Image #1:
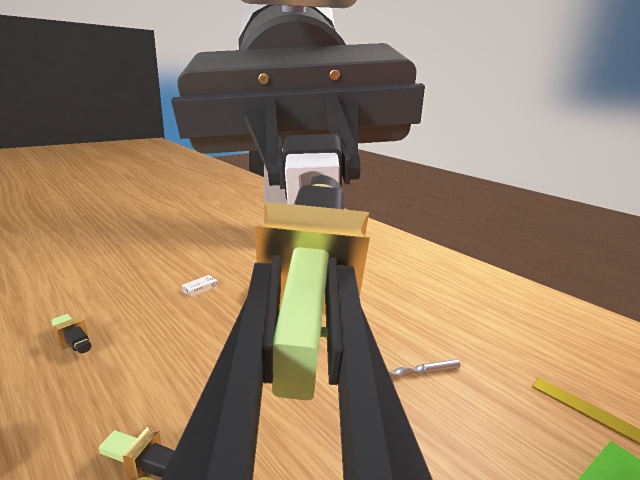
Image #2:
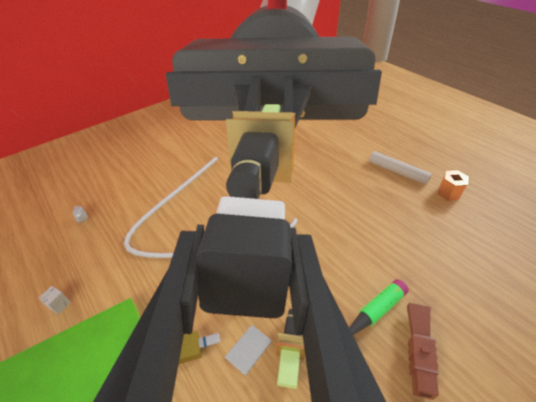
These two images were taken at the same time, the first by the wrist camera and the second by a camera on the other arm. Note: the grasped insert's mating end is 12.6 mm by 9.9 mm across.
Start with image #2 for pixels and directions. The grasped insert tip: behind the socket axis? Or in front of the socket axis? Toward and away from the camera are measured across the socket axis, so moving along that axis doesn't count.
in front
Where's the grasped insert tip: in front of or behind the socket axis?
in front
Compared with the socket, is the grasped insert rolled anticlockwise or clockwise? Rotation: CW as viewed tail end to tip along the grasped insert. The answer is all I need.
clockwise
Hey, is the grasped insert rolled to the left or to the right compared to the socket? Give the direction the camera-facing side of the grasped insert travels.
left
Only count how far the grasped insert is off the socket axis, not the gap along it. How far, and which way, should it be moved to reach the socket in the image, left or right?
3.4 mm right
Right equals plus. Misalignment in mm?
-3.4 mm
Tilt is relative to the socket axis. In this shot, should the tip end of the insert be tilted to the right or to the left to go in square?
It should be tilted to the right.
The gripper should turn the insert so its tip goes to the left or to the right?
So the tip goes to the right.
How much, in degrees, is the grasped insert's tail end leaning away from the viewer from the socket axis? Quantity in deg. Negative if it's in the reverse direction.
0
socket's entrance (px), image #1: (313, 190)
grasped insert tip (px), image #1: (322, 192)
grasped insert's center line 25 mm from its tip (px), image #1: (314, 241)
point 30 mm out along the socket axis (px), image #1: (313, 243)
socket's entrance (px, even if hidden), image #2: (251, 223)
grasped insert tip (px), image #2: (245, 189)
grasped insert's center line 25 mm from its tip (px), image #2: (258, 155)
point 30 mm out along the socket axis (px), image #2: (258, 173)
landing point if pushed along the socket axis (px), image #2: (241, 208)
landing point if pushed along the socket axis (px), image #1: (321, 176)
